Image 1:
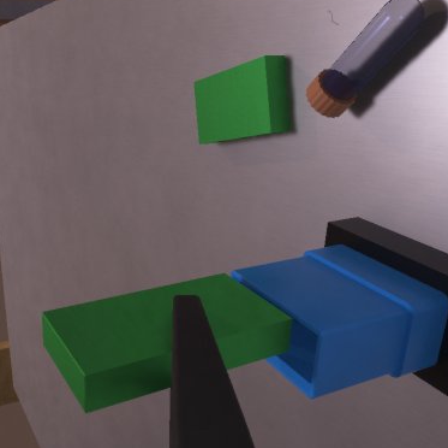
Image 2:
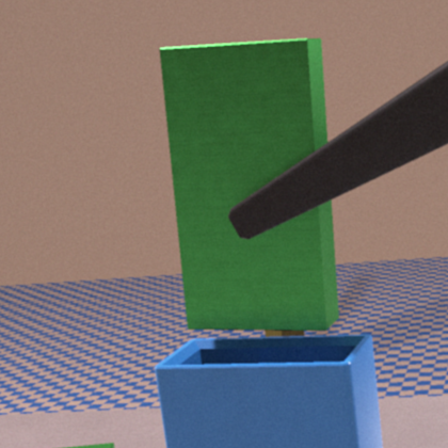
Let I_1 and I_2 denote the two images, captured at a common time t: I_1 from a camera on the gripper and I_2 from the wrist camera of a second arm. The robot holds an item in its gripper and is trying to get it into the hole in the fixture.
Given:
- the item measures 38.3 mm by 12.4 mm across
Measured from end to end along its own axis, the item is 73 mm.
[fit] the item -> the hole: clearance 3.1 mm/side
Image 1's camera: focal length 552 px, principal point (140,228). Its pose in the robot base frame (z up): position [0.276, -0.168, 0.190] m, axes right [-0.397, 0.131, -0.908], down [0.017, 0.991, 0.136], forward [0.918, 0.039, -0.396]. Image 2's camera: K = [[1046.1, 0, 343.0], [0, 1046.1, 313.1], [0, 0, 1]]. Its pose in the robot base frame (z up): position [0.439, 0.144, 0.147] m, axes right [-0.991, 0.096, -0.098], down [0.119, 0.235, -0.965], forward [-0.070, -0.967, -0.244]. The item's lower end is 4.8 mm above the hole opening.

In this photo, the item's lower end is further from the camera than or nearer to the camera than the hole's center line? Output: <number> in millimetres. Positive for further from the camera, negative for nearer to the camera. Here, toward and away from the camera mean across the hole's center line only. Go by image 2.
8.5
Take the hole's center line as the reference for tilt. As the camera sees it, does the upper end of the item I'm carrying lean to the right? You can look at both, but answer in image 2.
Yes
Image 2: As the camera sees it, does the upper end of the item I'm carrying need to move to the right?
No
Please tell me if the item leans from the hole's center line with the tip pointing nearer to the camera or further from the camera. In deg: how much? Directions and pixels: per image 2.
Further, 0.4°
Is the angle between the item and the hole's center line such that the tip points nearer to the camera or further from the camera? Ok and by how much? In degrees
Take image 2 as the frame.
Further, 0.4°
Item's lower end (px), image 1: (254,309)
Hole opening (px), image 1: (268,329)
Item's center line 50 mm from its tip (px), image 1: (128,341)
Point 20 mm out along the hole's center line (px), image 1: (221,341)
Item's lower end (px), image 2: (263,324)
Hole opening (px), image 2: (264,350)
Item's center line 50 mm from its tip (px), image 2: (248,134)
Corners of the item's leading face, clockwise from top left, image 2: (187,329), (205,317), (339,318), (326,331)
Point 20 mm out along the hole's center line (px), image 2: (255,275)
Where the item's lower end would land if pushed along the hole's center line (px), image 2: (265,341)
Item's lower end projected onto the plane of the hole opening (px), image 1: (265,306)
